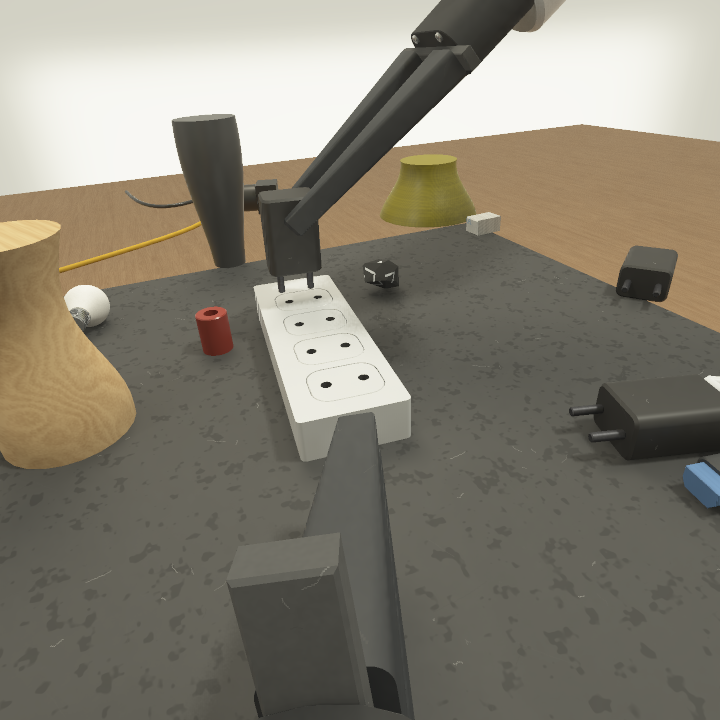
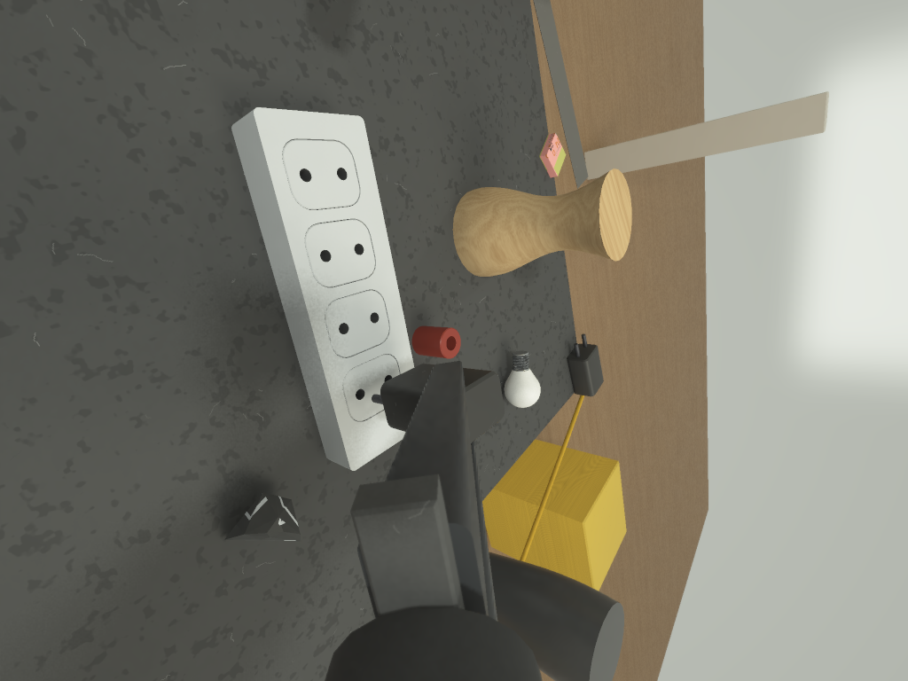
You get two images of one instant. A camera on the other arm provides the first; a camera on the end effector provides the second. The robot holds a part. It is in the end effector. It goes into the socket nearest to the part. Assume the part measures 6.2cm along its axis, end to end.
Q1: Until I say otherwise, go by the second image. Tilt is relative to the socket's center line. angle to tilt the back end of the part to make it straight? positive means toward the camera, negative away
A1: -2°
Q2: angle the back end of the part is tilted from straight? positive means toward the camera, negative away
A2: +2°
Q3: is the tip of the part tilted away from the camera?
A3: yes
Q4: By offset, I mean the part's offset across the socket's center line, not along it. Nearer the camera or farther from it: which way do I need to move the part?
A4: Nearer the camera.
